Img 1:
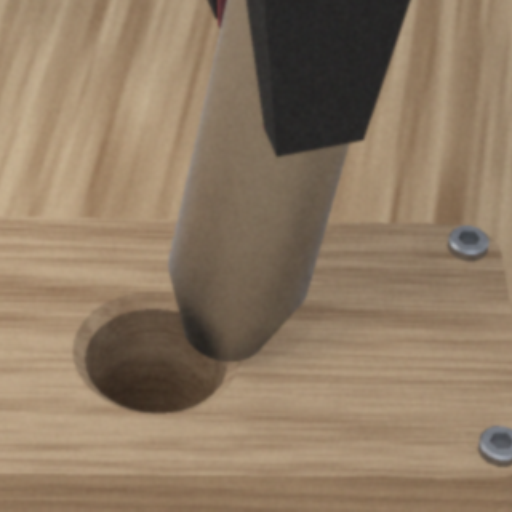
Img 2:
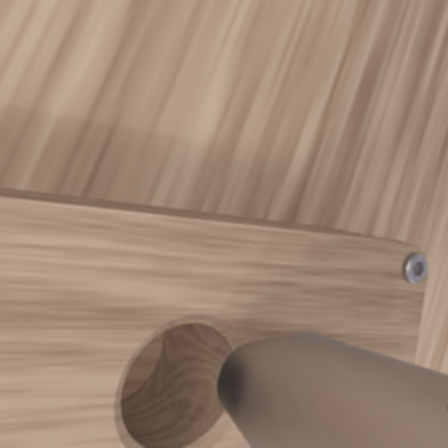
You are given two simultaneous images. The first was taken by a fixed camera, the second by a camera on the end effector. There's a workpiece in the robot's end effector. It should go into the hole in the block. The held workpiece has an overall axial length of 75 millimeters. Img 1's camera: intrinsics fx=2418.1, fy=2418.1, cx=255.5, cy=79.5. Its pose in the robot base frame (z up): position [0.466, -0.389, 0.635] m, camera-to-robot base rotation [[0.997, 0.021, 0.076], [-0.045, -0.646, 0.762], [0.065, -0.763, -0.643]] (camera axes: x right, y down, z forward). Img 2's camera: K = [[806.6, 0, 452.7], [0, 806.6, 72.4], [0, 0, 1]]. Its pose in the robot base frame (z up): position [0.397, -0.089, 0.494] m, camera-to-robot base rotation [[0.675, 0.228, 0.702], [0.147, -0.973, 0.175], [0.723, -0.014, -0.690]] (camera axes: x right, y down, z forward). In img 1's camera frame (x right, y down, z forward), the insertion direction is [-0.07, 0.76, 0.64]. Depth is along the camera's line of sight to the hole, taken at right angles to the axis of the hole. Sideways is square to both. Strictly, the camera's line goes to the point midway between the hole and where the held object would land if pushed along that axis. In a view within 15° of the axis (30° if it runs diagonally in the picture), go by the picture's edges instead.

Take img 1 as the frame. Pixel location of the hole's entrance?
[156, 351]
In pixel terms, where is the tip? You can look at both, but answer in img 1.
[224, 331]
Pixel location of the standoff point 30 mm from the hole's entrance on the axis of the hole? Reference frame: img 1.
[164, 212]
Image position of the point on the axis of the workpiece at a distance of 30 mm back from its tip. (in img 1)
[258, 193]
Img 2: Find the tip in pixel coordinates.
[245, 376]
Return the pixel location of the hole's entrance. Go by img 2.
[186, 388]
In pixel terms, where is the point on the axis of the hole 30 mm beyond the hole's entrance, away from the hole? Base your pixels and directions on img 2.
[282, 438]
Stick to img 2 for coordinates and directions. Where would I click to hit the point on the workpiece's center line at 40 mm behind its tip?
[407, 439]
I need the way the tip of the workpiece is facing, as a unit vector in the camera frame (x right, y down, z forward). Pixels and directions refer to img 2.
[-0.80, -0.02, 0.60]
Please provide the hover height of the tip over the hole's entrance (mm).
2 mm
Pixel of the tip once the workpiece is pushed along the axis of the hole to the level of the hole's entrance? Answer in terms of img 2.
[239, 373]
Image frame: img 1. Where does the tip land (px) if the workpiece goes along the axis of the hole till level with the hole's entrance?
[223, 341]
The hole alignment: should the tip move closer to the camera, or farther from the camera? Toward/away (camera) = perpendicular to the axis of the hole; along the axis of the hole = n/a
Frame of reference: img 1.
Closer
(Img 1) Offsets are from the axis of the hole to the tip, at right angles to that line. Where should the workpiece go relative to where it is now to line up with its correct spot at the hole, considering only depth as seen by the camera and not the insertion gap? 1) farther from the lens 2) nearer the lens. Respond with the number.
2
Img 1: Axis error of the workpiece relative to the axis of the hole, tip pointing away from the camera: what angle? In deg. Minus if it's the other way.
0
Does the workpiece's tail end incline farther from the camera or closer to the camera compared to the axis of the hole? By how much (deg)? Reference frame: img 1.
0°
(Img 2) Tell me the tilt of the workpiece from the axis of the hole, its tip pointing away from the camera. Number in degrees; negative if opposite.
-6
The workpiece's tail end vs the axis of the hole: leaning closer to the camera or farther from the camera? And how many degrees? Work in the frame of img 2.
Farther, 6°
